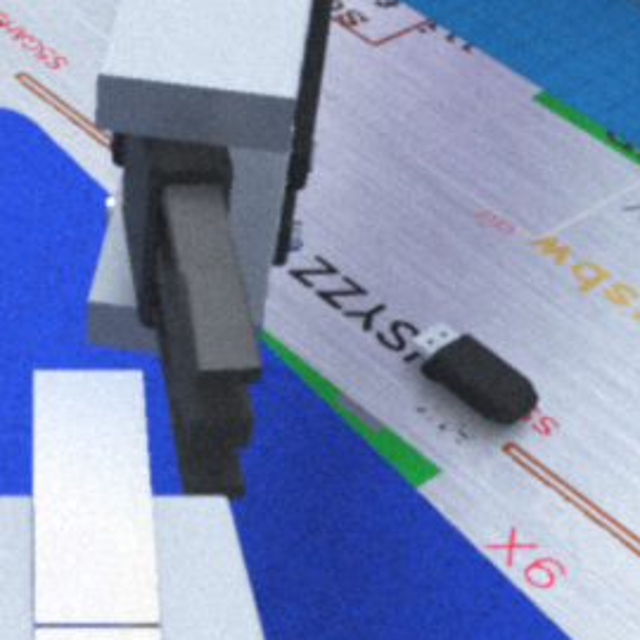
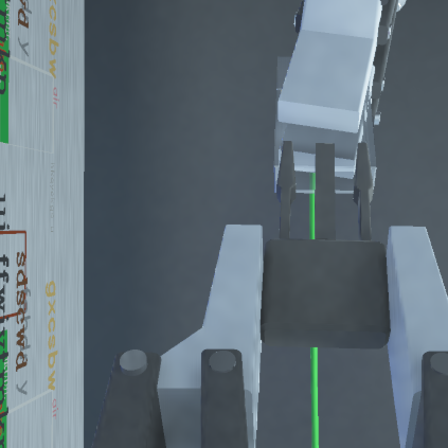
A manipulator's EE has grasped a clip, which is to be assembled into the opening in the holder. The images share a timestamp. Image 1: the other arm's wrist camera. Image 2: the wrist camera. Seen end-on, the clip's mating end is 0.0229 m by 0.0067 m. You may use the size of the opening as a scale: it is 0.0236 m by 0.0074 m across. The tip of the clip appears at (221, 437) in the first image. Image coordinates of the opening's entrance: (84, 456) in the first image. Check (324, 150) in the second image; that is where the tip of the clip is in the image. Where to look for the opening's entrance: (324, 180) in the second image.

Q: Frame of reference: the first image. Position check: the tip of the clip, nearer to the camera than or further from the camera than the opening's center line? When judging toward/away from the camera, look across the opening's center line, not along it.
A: further
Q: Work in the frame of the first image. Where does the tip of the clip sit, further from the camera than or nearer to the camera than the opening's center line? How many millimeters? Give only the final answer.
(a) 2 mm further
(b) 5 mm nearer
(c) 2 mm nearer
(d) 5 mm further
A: a
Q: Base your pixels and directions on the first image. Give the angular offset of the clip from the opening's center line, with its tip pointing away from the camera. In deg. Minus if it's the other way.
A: -0.6
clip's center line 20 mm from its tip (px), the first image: (196, 307)
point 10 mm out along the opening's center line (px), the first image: (81, 386)
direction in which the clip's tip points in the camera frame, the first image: [0.06, 0.73, -0.69]
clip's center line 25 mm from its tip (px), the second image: (324, 233)
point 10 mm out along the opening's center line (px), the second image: (325, 209)
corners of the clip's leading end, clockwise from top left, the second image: (283, 140), (367, 142), (365, 160), (283, 158)
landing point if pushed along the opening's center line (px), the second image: (324, 141)
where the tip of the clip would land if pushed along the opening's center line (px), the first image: (224, 460)
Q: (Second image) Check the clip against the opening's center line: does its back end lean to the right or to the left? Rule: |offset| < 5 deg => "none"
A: none
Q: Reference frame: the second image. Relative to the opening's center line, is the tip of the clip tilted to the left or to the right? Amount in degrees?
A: right, 1.2 deg
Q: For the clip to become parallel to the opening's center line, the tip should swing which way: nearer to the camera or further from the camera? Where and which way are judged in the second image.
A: further
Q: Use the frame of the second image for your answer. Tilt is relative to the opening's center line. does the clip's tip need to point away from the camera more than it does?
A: yes
